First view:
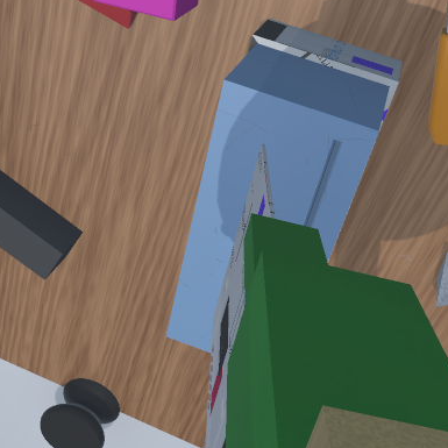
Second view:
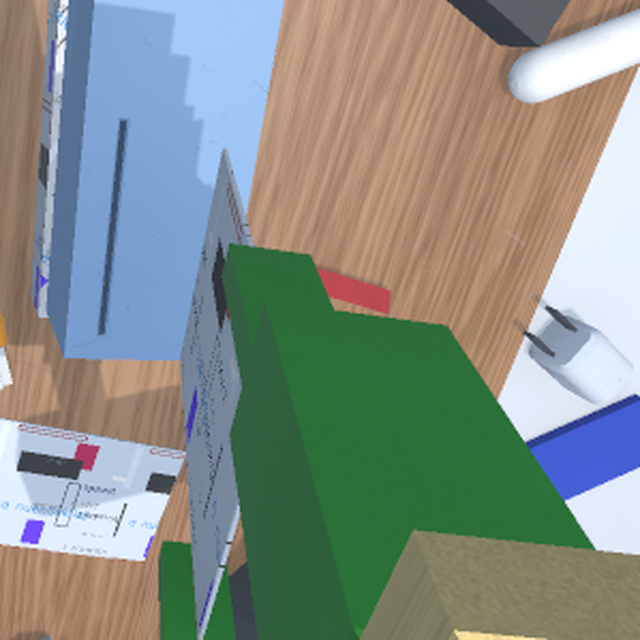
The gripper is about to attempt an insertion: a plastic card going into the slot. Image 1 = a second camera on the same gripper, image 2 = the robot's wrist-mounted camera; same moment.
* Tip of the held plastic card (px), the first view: (237, 235)
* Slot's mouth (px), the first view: (309, 222)
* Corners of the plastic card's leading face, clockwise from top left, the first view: (260, 148), (263, 149), (217, 313), (214, 312)
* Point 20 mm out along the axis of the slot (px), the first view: (296, 257)
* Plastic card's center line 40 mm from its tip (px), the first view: (237, 308)
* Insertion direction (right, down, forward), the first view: [0.26, -0.53, 0.81]
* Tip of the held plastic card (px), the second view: (201, 262)
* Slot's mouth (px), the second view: (112, 234)
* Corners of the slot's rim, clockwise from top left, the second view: (120, 123), (127, 124), (104, 333), (98, 332)
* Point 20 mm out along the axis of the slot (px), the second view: (129, 255)
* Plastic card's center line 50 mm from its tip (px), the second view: (216, 379)
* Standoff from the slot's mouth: 20.4 mm
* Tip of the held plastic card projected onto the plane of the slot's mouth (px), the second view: (177, 241)
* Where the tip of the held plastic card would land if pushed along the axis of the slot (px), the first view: (255, 202)
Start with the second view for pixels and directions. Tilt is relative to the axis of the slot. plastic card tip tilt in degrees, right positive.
14.2
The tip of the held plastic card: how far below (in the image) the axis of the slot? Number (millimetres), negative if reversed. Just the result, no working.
2.8
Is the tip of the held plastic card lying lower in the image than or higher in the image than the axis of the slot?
Lower
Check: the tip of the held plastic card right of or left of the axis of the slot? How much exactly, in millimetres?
Right, 17.2 mm
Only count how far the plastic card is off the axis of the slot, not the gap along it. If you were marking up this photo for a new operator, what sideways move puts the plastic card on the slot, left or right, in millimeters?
Left, 17.2 mm
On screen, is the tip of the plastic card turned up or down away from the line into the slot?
up
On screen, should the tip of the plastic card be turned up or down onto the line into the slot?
down
